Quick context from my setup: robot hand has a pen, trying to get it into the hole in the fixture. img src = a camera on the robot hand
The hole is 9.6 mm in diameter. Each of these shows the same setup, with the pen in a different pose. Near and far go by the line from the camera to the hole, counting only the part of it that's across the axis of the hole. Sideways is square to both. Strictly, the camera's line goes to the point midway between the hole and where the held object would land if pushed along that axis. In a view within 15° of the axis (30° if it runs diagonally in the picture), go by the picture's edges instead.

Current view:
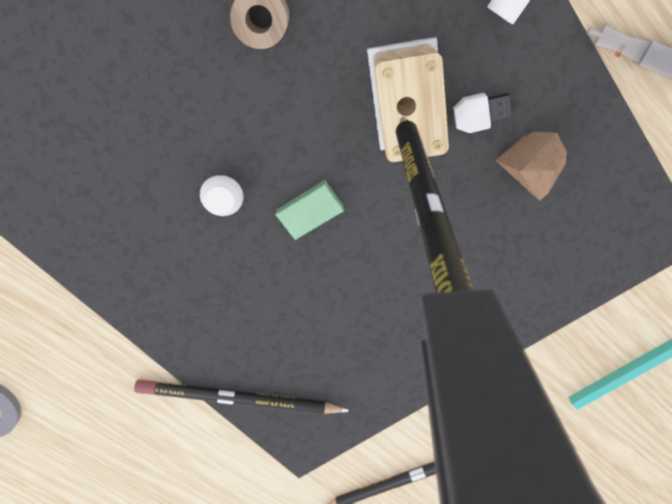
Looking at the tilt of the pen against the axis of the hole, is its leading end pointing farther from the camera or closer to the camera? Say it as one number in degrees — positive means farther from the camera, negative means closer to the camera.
-3.9
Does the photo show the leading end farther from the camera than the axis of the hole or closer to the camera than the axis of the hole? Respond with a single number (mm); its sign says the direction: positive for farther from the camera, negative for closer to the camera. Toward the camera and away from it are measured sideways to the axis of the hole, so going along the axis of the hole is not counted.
-7
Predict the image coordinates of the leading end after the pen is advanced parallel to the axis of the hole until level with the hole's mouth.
(394, 95)

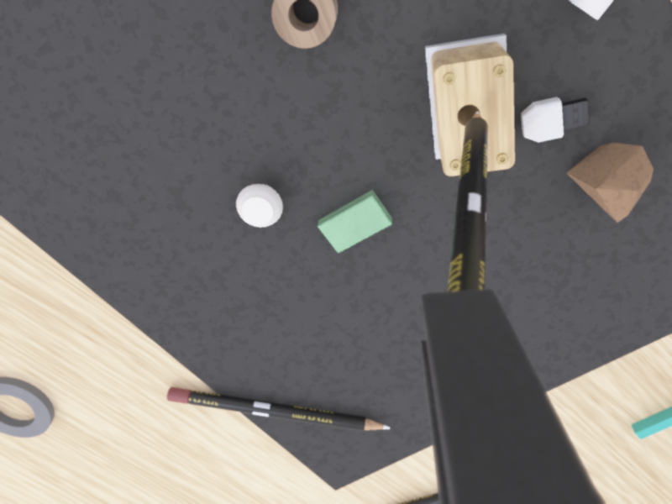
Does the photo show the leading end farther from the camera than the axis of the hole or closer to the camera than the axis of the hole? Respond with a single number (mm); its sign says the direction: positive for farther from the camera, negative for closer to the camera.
0
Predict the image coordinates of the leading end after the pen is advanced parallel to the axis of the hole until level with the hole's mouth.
(477, 111)

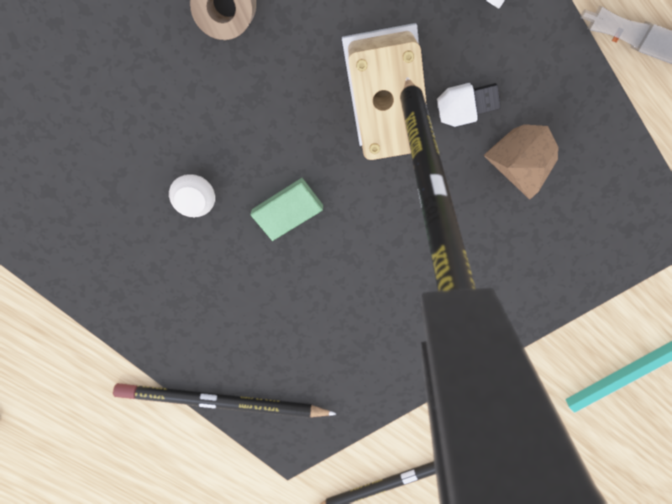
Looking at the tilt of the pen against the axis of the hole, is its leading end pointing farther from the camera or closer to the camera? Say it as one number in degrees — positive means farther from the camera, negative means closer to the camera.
-8.6
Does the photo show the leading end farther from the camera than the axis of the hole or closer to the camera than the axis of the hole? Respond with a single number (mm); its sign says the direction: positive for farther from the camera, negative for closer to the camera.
-11
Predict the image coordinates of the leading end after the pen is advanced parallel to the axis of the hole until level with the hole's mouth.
(403, 68)

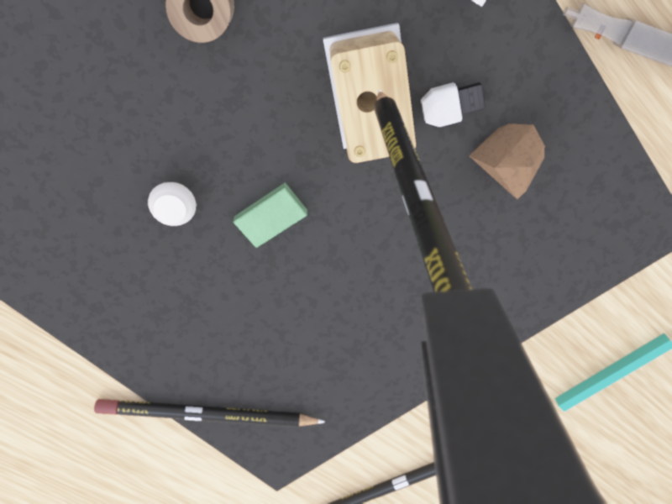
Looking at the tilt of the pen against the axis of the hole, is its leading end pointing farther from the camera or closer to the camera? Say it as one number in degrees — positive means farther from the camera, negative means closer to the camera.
-7.5
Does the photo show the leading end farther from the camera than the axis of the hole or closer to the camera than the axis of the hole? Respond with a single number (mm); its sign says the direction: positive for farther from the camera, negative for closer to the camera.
-6
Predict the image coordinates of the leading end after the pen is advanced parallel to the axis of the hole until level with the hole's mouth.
(376, 84)

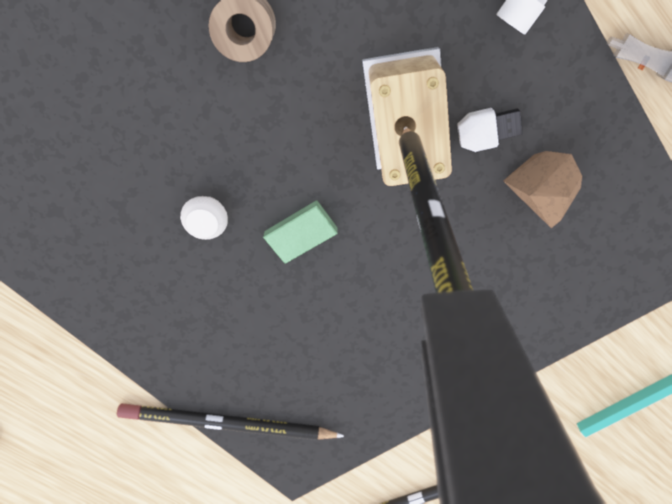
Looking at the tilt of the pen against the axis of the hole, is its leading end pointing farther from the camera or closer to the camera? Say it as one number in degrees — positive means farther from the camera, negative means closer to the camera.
0.0
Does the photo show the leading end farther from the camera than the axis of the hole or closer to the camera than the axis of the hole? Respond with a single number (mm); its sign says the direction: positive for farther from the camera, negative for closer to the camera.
0
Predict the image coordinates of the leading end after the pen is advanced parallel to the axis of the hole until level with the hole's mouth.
(405, 126)

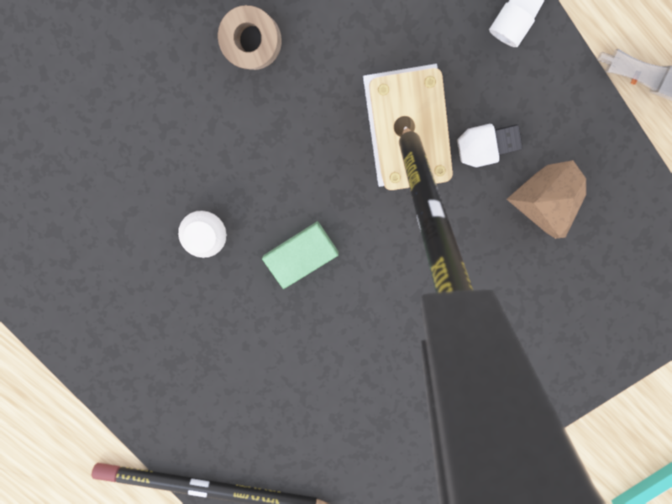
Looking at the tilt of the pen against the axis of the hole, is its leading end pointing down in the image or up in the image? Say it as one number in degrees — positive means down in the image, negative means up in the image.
-15.4
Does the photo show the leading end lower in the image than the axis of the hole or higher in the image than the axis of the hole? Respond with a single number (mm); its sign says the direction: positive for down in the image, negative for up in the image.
0
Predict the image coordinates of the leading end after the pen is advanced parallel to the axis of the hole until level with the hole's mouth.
(404, 127)

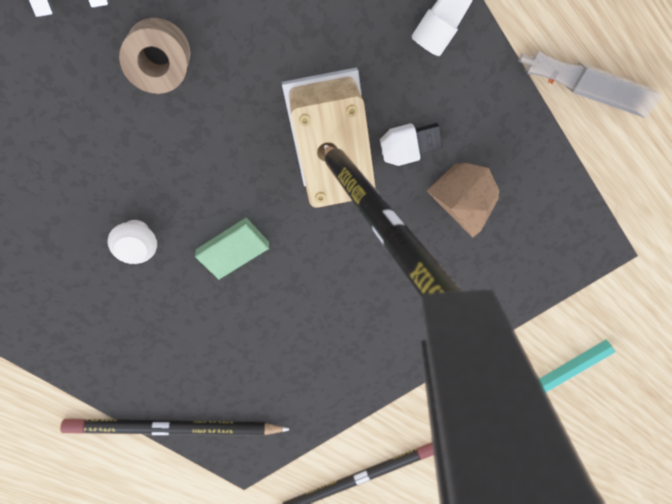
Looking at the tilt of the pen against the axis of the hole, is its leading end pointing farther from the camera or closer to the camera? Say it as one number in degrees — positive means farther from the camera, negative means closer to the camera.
5.9
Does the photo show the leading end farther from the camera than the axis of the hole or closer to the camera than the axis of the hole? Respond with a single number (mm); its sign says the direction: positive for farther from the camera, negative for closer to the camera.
-4
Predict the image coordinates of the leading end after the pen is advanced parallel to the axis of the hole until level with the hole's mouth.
(325, 143)

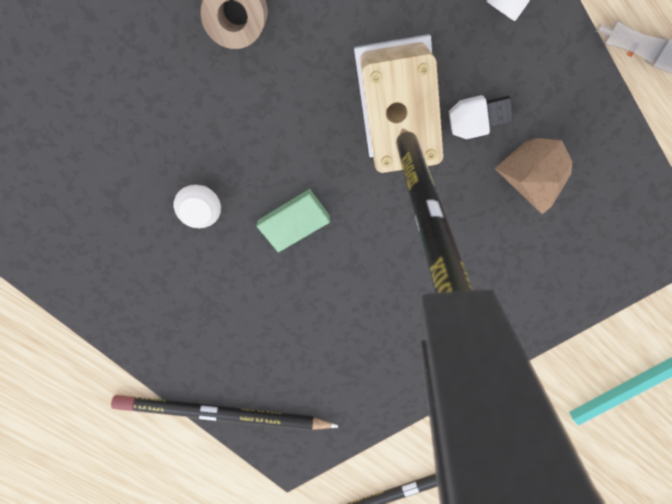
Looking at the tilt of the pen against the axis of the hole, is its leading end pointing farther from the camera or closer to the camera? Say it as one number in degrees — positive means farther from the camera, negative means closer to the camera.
0.0
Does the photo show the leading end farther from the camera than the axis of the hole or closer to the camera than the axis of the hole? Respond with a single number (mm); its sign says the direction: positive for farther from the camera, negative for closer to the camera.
5
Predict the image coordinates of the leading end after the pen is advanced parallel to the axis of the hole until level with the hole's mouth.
(401, 123)
